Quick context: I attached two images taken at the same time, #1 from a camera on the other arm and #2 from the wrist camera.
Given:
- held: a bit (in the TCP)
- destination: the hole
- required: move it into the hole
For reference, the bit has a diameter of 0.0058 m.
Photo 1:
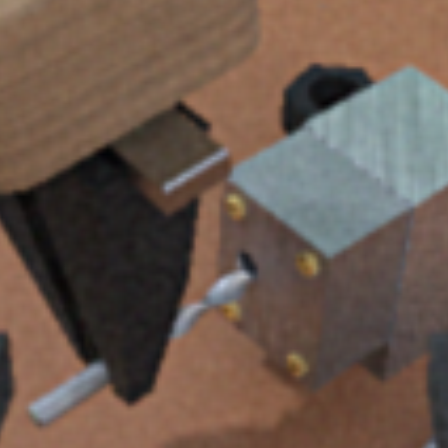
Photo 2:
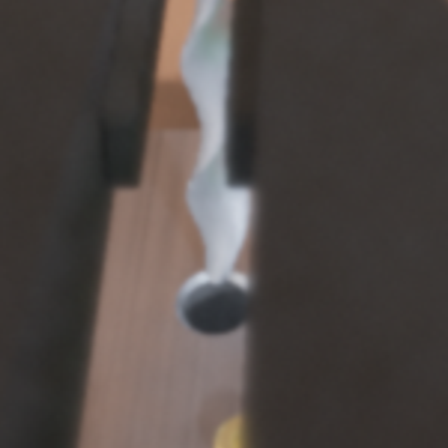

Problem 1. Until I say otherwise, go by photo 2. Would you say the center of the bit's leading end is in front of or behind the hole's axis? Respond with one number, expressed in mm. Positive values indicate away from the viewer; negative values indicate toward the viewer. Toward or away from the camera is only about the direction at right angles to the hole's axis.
4.2
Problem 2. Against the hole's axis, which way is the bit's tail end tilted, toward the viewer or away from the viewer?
Away
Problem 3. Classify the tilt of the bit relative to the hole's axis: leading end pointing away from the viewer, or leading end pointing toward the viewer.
Toward
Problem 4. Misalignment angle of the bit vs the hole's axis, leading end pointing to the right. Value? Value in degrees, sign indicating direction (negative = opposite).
-4
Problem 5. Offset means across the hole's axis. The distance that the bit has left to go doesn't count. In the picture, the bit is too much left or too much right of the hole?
Too much right
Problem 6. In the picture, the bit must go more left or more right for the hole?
More left
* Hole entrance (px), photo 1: (246, 265)
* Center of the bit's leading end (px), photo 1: (244, 279)
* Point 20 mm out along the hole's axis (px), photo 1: (179, 306)
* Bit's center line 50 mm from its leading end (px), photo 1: (64, 398)
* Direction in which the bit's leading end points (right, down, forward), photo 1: [0.75, -0.54, 0.38]
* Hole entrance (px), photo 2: (216, 302)
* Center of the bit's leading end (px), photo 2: (220, 262)
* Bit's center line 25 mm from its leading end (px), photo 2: (212, 38)
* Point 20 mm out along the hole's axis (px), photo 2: (196, 143)
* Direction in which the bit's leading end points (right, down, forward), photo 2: [0.00, 0.88, 0.48]
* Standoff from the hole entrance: 0.5 mm
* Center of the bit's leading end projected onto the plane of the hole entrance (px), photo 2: (220, 266)
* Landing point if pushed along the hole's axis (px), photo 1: (245, 278)
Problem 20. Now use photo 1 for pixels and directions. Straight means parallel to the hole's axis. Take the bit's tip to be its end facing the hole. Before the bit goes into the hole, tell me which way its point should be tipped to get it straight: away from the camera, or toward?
Away
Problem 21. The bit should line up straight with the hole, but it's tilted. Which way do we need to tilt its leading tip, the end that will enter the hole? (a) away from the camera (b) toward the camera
a
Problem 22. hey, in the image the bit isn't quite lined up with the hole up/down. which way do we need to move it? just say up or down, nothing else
up
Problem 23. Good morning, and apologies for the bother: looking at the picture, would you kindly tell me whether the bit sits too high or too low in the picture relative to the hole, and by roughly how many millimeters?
Too low, by 2.4 mm
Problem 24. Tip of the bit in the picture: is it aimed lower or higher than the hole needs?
higher
